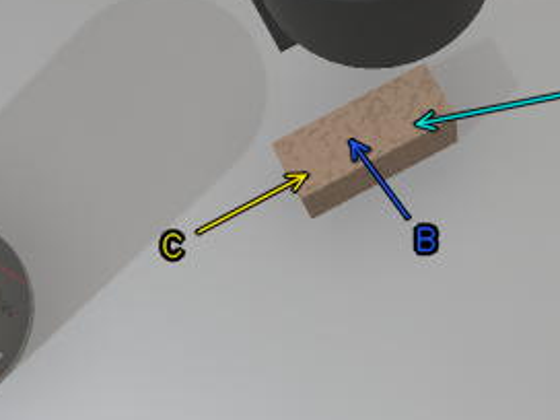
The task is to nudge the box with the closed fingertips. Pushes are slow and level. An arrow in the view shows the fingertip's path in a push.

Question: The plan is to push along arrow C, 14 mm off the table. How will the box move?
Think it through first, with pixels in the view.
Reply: The push goes from (198, 232) to (305, 175).
In the view, it goes mostly right.
The center of mass is at (367, 142).
The push's line passes through the center of mass.
Pushing right, through the center of mass, slides it with almost no turn.
Answer: It slides along with almost no turn.
